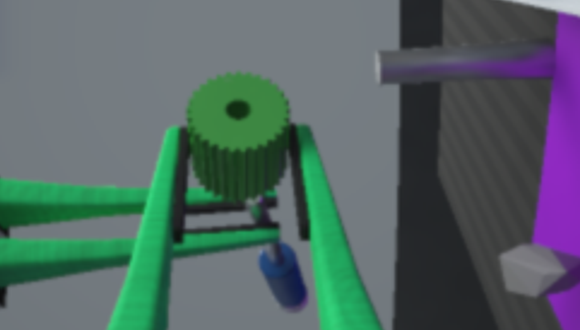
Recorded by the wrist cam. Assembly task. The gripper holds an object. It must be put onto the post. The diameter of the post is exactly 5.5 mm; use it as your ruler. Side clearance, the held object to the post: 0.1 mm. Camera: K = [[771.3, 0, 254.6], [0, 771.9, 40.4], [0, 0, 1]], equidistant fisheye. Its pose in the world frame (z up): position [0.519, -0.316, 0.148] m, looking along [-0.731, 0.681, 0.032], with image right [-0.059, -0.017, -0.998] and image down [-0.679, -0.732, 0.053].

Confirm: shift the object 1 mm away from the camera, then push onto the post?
Not yet. Tilt the object's rear end 11° left and 9° towards the camera, pivoting on its leading end. Then make that move, and guide it straight on.

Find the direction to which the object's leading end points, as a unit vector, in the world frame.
[-1.00, -0.03, 0.06]

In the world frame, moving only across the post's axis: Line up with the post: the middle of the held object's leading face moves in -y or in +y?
+y

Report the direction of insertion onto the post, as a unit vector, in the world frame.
[-0.98, 0.18, -0.08]

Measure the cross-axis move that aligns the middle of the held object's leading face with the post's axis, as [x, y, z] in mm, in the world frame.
[0.2, 1.2, 0.4]
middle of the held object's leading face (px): (239, 162)
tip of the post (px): (252, 196)
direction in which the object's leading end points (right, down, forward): [0.00, 0.70, 0.71]
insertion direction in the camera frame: [0.13, 0.53, 0.84]
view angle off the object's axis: 35°
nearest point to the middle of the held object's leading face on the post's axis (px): (238, 158)
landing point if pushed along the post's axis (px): (254, 200)
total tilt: 14°
